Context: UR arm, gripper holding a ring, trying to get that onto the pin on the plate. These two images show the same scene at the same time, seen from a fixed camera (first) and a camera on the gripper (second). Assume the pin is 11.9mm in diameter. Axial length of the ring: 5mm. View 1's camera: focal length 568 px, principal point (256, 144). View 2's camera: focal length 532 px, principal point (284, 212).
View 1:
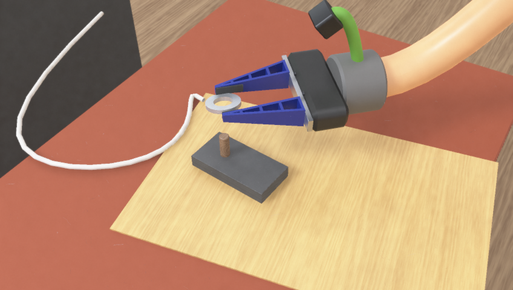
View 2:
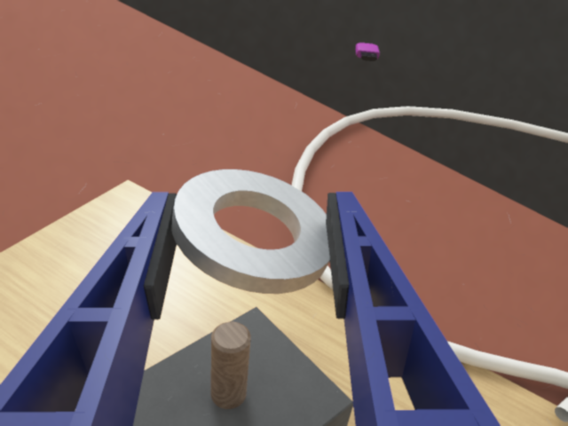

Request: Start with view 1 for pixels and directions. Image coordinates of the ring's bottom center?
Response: (223, 105)
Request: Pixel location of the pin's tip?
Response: (224, 135)
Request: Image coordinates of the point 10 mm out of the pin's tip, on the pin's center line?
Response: (223, 129)
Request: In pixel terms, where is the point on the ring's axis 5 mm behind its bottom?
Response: (223, 101)
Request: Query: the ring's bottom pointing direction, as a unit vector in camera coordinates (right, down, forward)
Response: [0.07, 0.84, 0.54]
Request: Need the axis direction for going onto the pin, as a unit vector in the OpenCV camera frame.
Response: [0.01, 0.72, 0.69]
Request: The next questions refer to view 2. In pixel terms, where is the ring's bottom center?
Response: (252, 234)
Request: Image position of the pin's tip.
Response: (231, 335)
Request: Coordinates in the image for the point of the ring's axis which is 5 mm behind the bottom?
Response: (257, 218)
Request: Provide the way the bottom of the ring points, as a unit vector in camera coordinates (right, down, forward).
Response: [-0.29, 0.76, 0.58]
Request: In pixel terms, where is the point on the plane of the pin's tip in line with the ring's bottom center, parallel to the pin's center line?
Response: (244, 342)
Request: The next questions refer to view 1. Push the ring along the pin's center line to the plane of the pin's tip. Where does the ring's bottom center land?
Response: (225, 132)
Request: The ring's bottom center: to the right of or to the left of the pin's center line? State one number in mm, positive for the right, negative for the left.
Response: 2
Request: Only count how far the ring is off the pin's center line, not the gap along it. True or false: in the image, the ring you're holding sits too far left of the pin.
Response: False
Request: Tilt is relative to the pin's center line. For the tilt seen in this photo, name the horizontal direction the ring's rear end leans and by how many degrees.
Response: Left, 2.5°
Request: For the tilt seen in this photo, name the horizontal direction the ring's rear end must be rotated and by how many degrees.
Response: Right, 2.5°
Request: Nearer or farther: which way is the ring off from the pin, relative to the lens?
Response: Farther
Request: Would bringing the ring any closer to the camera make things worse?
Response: No
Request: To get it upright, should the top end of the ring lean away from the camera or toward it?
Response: toward
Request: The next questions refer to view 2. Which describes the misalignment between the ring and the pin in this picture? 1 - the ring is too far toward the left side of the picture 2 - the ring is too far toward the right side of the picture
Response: 2
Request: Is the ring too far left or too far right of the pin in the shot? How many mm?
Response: Right, 4 mm
